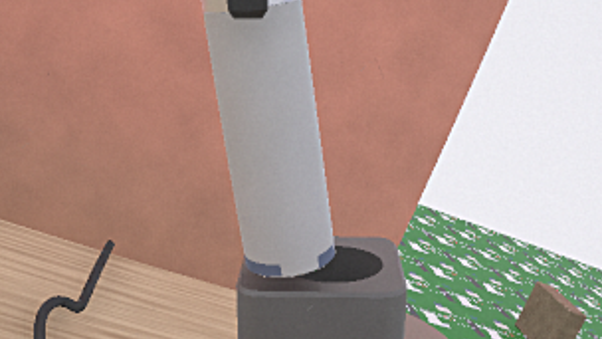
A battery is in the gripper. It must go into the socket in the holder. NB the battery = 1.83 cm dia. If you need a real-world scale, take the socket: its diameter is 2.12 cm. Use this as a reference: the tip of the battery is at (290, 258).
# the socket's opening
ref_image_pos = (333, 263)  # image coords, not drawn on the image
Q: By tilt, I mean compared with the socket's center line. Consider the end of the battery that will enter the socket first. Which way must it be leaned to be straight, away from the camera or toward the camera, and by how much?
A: Toward the camera, 2.9°
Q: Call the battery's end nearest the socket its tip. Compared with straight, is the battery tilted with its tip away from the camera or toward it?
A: It's tilted with its tip away from the camera.
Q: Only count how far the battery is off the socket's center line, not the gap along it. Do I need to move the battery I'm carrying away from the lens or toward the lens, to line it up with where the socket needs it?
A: I need to move it away from the lens.
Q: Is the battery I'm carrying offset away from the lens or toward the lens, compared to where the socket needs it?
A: It's offset toward the lens.
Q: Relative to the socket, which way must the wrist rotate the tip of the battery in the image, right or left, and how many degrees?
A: Left, 7.8 degrees
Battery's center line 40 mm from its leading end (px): (260, 64)
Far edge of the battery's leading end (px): (291, 241)
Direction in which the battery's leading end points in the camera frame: [0.13, 0.93, 0.34]
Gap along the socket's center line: 3.6 mm
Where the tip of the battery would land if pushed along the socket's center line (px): (290, 274)
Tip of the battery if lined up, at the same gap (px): (333, 247)
